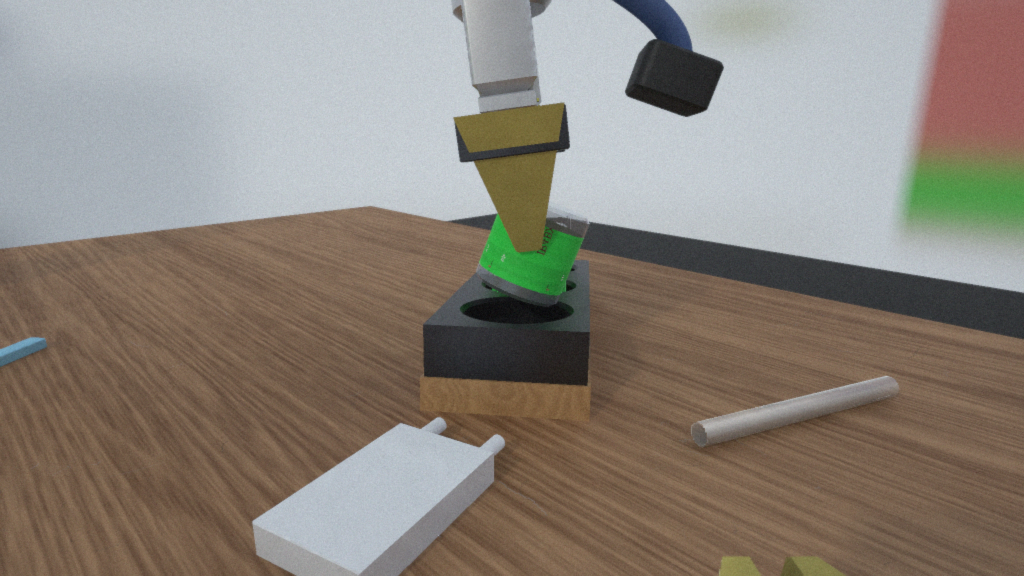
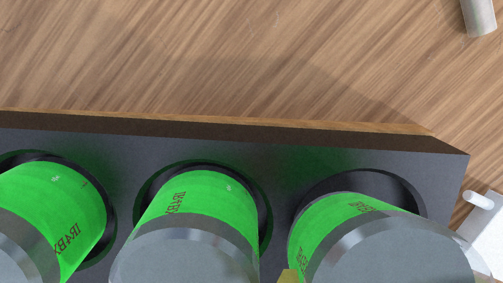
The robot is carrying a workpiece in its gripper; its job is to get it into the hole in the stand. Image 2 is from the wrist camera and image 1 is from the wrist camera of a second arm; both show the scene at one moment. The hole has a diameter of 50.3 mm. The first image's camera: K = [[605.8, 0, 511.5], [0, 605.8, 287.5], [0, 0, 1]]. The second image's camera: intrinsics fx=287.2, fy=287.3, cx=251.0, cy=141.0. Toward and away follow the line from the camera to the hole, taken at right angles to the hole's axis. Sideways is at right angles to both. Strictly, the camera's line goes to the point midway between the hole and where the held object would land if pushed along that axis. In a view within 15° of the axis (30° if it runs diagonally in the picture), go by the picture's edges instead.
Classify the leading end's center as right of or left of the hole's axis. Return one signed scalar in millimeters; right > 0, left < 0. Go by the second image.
-7

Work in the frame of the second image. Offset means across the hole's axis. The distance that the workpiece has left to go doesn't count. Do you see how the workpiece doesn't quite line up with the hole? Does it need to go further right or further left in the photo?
It needs to go further right.

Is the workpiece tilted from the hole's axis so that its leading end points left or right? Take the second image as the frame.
Left

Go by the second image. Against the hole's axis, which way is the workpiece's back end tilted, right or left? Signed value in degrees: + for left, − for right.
-9

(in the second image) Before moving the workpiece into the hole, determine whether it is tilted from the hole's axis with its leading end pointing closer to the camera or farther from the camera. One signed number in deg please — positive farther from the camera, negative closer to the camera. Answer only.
18

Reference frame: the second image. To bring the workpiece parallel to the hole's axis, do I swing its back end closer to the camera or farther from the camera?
Farther

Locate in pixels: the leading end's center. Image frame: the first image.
(515, 289)

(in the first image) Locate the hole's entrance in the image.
(516, 308)

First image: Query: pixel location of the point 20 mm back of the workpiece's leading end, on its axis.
(530, 251)

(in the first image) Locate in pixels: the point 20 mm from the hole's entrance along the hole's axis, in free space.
(517, 267)

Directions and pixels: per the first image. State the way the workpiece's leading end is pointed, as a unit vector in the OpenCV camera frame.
[-0.36, 0.91, 0.20]

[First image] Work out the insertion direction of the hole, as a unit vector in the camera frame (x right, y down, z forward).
[-0.01, 0.98, 0.21]

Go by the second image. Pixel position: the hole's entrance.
(357, 232)

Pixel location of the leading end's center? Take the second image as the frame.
(343, 248)

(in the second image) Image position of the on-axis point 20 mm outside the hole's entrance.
(378, 270)

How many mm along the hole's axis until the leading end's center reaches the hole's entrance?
8 mm

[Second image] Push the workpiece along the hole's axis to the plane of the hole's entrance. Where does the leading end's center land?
(337, 235)

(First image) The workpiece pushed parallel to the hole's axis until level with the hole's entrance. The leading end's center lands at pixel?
(515, 305)
